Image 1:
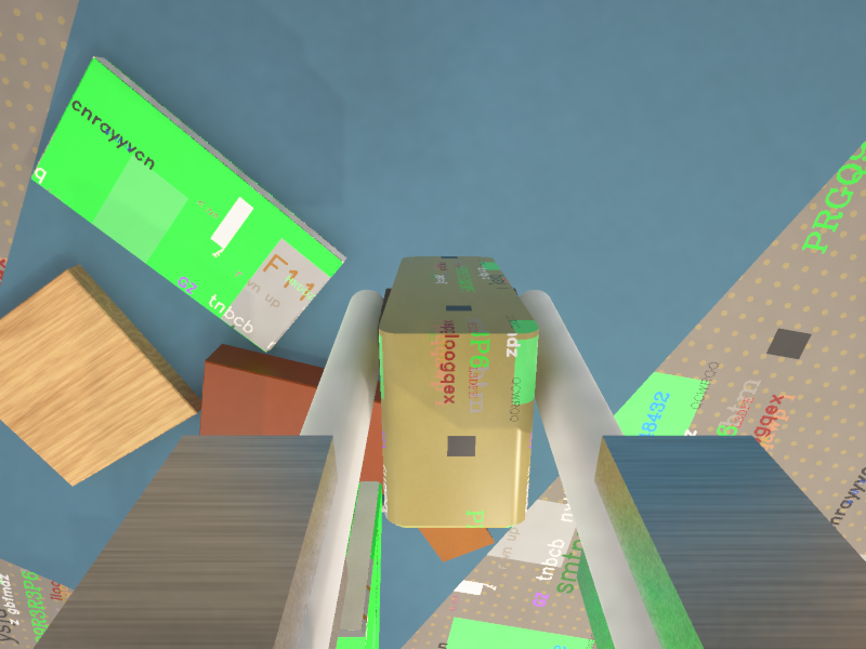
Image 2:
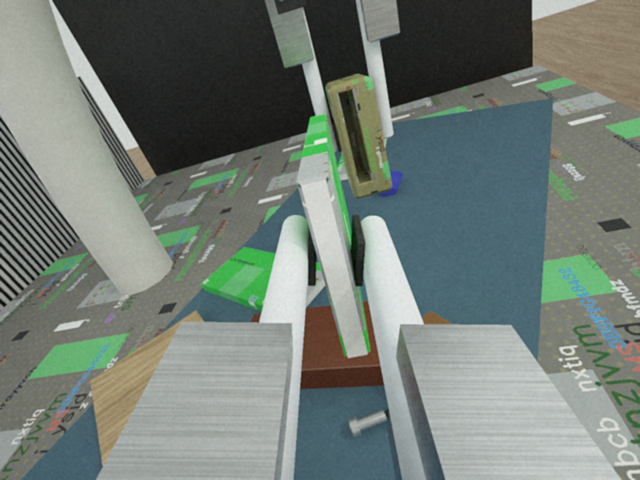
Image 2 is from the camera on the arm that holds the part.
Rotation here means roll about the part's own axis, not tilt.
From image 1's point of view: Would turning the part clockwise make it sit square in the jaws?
No
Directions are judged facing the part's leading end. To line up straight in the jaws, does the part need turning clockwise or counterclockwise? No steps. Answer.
Counterclockwise
